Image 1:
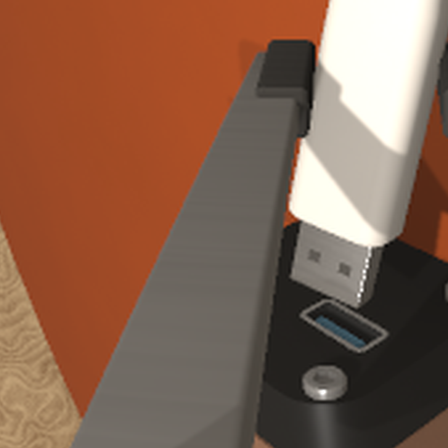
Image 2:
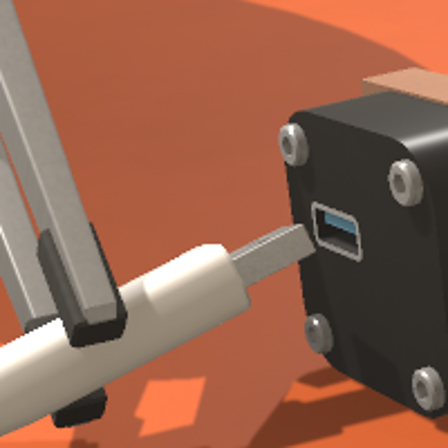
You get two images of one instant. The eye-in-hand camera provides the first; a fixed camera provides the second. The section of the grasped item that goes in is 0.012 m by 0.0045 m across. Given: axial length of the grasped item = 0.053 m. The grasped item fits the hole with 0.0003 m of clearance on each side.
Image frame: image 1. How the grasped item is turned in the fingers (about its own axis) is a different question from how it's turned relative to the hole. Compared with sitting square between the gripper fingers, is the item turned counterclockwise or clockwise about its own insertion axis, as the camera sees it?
Clockwise
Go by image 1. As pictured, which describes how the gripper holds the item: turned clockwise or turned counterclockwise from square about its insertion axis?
It's held turned clockwise from square.
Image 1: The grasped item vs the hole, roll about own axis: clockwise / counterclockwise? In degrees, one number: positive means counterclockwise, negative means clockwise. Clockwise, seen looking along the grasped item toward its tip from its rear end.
17
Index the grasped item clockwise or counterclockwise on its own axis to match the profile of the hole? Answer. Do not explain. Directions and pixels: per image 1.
clockwise
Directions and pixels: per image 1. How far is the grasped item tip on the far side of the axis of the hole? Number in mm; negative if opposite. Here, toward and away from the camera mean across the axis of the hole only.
0.5
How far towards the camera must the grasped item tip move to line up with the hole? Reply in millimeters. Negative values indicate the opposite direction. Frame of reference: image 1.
0.5
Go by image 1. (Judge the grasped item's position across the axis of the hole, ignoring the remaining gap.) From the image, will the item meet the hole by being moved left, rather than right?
No
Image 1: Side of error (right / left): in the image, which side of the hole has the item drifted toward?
Left
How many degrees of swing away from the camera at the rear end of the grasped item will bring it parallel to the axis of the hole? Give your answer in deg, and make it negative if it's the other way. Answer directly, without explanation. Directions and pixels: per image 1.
-5
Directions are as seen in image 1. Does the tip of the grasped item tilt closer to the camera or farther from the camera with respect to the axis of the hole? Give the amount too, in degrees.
5° closer
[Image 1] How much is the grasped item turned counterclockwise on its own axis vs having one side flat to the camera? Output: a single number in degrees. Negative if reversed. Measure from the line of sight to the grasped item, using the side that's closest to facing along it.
-24
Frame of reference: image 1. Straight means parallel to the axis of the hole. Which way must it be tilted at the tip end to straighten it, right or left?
right
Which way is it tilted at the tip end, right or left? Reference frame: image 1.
left
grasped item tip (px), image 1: (330, 289)
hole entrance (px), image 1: (343, 324)
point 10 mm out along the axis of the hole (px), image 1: (338, 274)
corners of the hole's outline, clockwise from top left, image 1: (304, 314), (328, 301), (384, 334), (360, 349)
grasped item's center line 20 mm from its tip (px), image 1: (354, 174)
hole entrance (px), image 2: (336, 231)
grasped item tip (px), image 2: (299, 238)
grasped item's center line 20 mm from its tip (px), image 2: (178, 301)
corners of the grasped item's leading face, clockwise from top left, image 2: (281, 226), (303, 222), (317, 251), (295, 254)
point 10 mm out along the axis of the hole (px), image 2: (276, 247)
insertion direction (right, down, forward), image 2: [0.84, -0.28, 0.47]
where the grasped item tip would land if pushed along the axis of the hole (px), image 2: (340, 227)
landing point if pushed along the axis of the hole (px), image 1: (333, 323)
